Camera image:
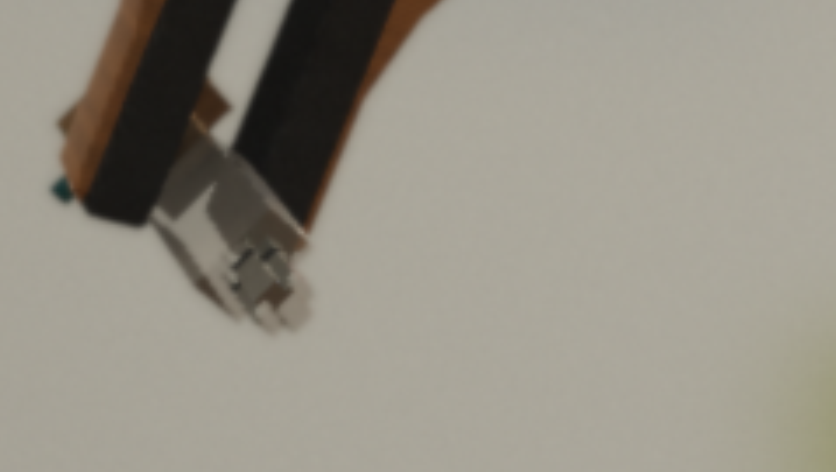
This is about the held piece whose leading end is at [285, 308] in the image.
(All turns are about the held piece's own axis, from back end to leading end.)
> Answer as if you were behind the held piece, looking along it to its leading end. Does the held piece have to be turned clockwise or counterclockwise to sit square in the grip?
clockwise

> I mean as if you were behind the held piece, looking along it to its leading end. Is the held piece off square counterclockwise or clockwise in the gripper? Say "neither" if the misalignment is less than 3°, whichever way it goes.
counterclockwise

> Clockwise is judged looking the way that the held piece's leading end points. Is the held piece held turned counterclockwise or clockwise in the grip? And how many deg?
counterclockwise, 24.6°
